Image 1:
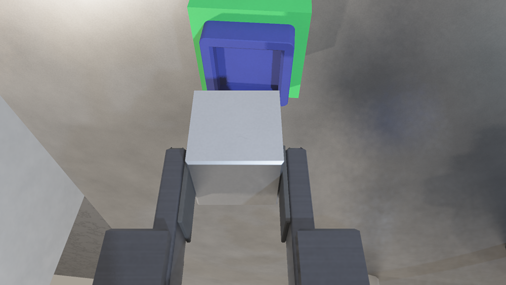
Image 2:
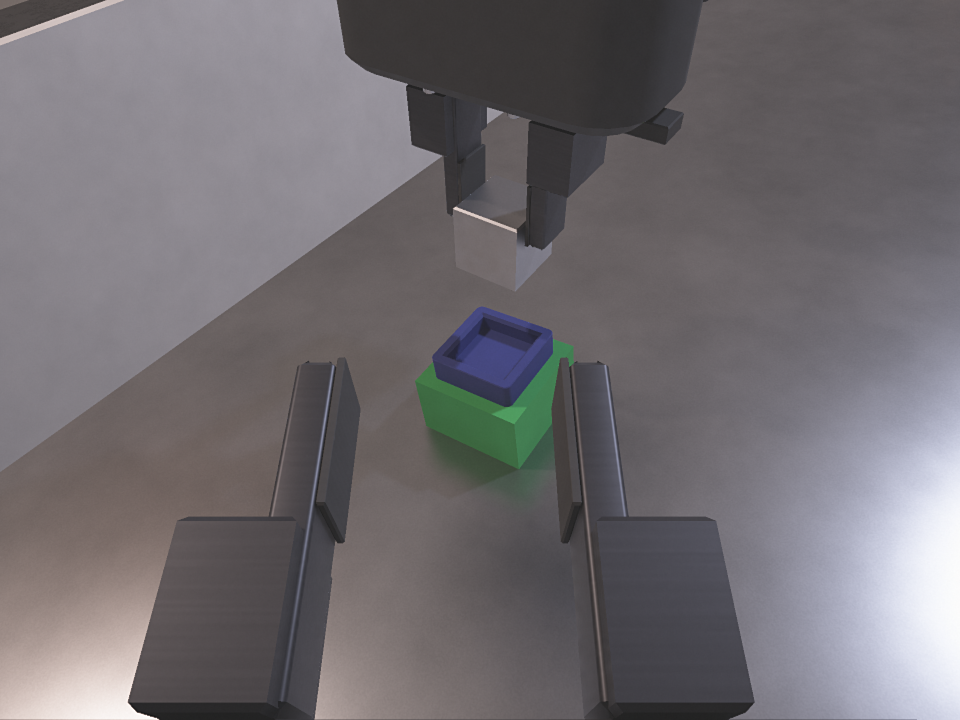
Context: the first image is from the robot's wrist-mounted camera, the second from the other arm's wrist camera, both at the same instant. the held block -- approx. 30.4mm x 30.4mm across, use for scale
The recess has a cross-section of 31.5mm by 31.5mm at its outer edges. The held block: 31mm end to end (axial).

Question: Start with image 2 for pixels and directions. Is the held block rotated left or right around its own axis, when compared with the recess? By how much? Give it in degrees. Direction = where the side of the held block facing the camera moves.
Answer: left, 0.6°
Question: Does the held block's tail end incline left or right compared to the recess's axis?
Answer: right
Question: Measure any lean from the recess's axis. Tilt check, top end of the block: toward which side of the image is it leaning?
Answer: Right
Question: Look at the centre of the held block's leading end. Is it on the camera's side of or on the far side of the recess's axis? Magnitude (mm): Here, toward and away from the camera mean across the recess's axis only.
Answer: far side, 12 mm
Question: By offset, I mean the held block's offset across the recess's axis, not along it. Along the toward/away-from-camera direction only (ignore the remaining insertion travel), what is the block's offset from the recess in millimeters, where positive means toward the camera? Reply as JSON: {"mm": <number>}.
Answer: {"mm": -12}
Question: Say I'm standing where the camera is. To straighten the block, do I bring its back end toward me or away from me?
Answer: Away
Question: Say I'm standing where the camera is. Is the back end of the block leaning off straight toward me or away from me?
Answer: Toward
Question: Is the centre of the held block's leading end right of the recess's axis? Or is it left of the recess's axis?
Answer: right
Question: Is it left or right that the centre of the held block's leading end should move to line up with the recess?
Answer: left
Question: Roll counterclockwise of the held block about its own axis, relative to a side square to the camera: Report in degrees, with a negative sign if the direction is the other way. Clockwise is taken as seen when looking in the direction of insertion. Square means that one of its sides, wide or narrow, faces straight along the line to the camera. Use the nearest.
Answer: -32.0
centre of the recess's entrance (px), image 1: (247, 76)
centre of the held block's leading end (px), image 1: (238, 116)
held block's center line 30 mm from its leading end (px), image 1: (236, 183)
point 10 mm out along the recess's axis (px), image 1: (245, 91)
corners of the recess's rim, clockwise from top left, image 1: (212, 49), (281, 52), (277, 99), (218, 95)
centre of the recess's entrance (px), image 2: (492, 344)
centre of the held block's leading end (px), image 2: (504, 261)
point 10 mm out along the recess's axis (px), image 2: (490, 328)
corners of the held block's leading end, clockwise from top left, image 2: (458, 268), (494, 235), (548, 255), (514, 291)
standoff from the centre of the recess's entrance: 37 mm
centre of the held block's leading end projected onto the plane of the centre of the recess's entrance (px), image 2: (510, 325)
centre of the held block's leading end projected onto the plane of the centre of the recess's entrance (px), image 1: (247, 51)
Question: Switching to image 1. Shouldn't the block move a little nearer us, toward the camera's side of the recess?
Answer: No
